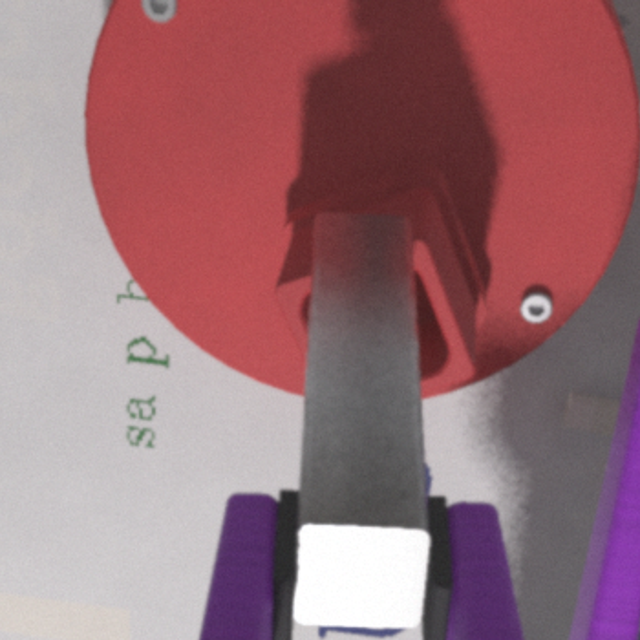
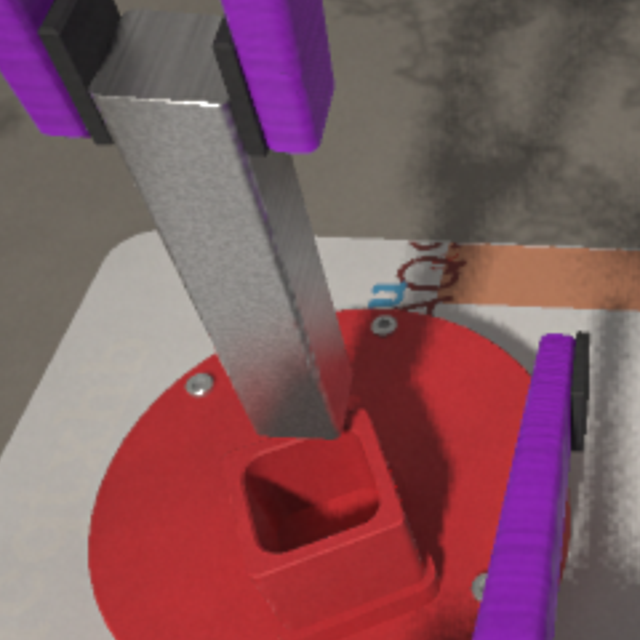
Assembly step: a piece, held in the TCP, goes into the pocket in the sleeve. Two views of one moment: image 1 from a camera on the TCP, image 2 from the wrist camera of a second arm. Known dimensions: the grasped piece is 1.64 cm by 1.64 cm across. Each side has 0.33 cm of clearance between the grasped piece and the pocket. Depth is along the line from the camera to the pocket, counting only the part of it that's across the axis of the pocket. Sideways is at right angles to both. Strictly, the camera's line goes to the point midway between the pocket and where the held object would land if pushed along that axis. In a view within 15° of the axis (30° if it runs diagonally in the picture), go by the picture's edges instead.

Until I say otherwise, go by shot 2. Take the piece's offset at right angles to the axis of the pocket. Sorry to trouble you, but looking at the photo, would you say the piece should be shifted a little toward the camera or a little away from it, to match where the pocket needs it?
toward
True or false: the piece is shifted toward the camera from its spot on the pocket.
False
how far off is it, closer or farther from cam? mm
farther, 15.7 mm
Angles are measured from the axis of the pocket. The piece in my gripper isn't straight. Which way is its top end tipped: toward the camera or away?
Toward the camera.
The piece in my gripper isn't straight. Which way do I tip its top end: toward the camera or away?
Away from the camera.
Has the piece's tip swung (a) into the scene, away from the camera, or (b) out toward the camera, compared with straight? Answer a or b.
a
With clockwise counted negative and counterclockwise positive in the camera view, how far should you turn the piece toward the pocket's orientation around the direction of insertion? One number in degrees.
+24°
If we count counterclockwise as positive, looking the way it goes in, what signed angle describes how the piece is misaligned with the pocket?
-24°
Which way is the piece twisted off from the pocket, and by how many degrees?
Clockwise, 24°
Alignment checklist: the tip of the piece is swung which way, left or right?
left
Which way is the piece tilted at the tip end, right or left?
Left
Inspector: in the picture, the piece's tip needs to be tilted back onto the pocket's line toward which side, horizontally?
Right
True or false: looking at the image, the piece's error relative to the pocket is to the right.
True
